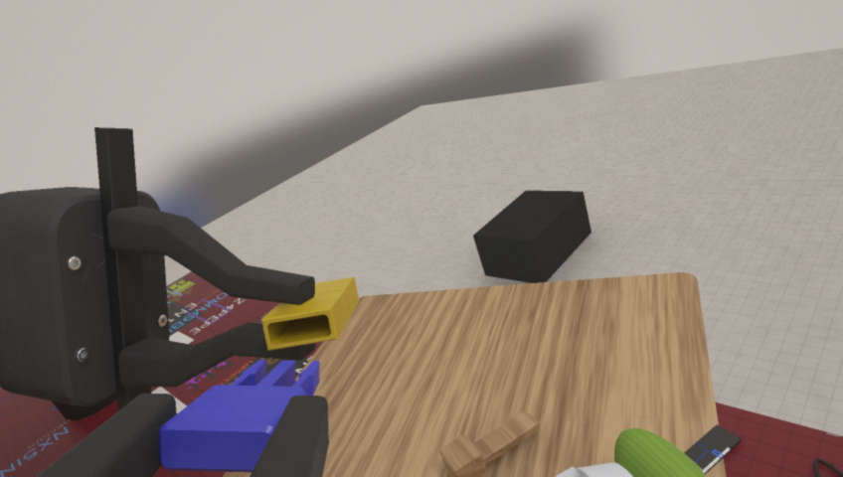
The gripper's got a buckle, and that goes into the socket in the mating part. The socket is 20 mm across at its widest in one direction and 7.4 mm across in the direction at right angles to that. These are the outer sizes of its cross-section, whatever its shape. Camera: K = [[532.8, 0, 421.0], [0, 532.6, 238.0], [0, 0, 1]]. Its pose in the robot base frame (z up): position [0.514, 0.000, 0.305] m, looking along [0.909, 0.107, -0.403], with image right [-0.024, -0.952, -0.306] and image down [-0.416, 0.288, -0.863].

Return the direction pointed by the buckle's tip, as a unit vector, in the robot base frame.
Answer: [0.93, 0.06, -0.37]
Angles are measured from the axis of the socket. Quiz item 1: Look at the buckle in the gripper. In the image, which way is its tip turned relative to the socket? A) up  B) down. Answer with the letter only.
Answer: B
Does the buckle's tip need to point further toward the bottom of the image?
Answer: No
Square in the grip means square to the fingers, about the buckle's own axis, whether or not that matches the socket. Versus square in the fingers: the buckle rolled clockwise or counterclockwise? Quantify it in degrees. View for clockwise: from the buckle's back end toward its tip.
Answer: 0°
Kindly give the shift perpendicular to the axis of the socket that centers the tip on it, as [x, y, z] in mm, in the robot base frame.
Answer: [1.6, 1.2, 5.3]
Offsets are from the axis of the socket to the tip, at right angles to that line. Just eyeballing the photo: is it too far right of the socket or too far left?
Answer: It's too far right.
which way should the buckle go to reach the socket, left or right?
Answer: left
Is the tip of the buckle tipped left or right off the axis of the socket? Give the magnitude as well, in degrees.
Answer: Right, 1°
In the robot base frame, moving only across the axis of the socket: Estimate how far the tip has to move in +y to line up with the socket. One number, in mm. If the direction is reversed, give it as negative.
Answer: 1.2
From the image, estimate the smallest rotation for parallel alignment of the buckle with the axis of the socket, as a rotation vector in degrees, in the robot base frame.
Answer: [0, -4, -1]
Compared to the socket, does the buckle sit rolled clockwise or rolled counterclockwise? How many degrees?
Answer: Clockwise, 10°
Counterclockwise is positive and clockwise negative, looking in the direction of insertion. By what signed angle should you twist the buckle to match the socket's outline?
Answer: +10°
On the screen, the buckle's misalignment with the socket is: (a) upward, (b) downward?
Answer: (b) downward
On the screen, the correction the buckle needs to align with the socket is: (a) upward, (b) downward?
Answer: (a) upward
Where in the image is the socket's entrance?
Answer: [299, 329]
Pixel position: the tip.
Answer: [289, 371]
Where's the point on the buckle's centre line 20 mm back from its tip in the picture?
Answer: [266, 395]
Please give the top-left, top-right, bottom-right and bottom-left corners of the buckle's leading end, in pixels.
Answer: [259, 359], [319, 360], [319, 382], [259, 381]
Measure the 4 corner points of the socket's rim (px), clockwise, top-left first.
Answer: [266, 323], [327, 313], [331, 335], [271, 345]
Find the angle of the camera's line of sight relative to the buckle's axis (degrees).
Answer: 23°
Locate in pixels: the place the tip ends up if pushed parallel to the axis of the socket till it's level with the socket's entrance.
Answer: [308, 344]
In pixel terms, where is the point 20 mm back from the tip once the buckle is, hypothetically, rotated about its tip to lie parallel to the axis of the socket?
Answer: [267, 402]
